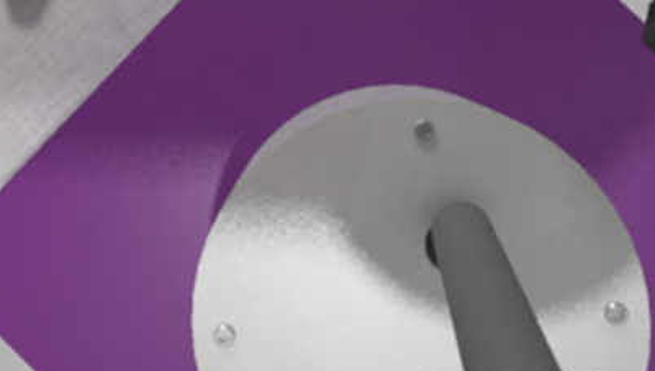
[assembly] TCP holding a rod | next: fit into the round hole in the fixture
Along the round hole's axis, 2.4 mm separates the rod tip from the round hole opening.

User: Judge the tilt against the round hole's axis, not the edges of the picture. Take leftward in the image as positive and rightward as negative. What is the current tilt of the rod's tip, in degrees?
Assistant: -3.1°
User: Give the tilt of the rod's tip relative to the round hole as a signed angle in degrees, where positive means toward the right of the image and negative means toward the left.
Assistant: +3.1°
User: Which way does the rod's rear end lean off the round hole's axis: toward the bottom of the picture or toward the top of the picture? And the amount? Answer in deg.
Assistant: 4.1 degrees down
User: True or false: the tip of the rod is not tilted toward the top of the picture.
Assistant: False
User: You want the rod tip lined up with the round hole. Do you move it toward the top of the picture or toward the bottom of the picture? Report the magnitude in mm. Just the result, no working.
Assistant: 4.0 mm down
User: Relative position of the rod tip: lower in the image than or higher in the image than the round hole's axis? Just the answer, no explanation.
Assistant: higher
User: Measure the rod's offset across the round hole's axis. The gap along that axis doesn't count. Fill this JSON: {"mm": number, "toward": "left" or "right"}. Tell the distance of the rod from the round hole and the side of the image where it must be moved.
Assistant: {"mm": 0.9, "toward": "left"}
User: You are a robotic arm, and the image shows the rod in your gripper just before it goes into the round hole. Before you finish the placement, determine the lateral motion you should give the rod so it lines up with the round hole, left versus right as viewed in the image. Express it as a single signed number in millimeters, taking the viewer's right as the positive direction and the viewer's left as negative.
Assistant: -0.9 mm
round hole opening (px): (456, 245)
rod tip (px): (461, 230)
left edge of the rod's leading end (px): (431, 229)
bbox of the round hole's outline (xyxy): [424, 214, 488, 276]
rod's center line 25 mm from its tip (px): (473, 265)
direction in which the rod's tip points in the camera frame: [0.13, -0.06, 0.99]
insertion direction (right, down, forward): [0.07, 0.01, 1.00]
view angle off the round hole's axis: 15.2 degrees
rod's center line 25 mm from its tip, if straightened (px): (480, 256)
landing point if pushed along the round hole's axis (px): (460, 228)
